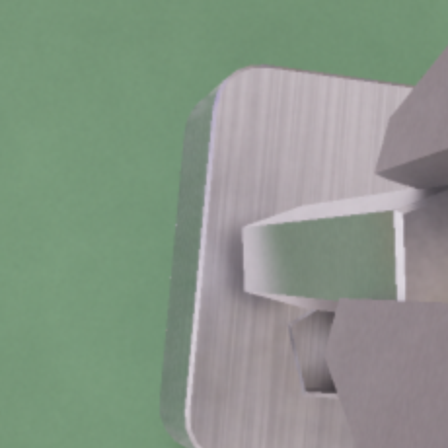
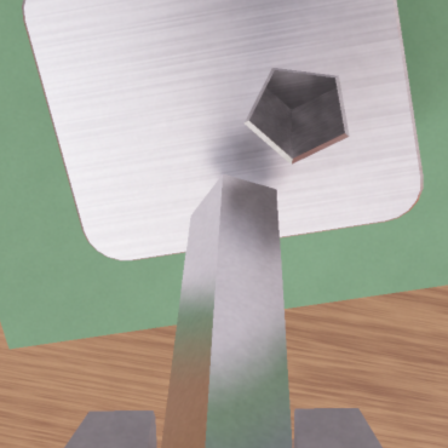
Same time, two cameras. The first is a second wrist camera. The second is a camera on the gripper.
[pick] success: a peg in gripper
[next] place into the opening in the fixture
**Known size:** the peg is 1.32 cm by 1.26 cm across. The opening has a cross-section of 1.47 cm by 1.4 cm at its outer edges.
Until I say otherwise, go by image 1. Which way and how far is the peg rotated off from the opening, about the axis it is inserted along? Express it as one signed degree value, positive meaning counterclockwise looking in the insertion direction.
-10°
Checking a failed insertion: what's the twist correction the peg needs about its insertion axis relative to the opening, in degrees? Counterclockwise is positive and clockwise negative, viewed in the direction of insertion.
10°
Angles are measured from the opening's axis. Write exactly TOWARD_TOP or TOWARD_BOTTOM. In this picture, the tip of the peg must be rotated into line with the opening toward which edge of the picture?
TOWARD_BOTTOM
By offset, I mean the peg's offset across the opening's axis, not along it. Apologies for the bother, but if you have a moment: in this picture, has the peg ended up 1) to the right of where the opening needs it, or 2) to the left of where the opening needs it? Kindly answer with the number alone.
2
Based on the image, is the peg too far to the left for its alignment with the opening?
Yes
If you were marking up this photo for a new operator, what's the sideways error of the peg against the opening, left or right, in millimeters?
Left, 10 mm
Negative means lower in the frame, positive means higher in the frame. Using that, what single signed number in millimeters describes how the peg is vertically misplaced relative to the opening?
+12 mm
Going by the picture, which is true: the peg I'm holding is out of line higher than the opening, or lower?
higher
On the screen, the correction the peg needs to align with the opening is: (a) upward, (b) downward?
(b) downward
